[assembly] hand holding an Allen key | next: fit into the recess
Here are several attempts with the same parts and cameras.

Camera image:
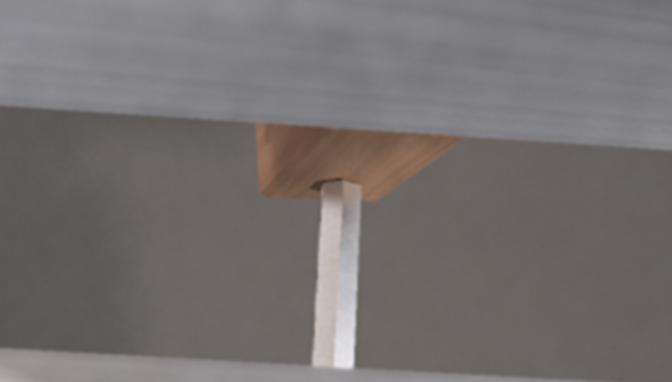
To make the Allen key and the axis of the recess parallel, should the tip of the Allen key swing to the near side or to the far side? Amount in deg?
Near side, 5°
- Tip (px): (341, 186)
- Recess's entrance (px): (331, 185)

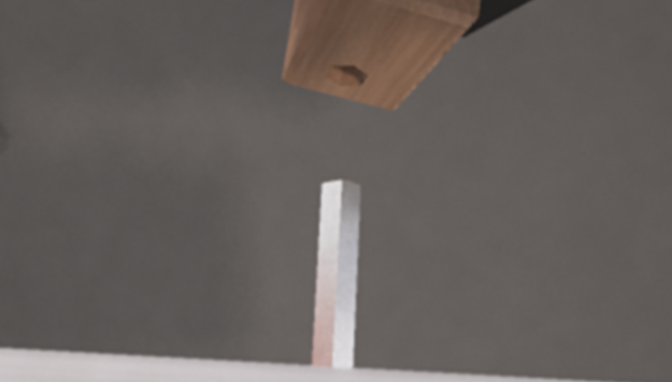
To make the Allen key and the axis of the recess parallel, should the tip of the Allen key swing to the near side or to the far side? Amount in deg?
Near side, 3°
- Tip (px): (341, 186)
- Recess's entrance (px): (346, 75)

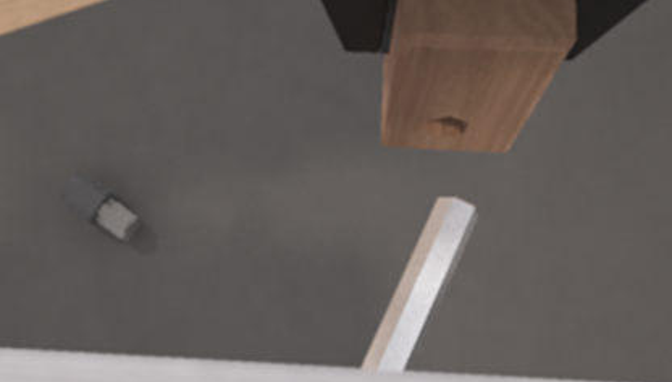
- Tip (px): (459, 205)
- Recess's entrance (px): (445, 128)

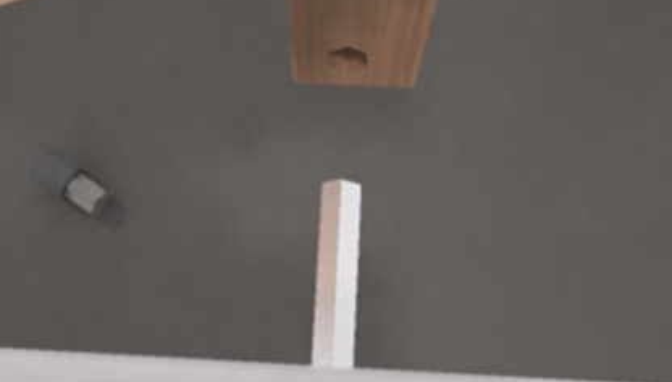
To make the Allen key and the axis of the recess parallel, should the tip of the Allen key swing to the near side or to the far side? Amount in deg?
0°
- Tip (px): (341, 186)
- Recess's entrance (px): (347, 60)
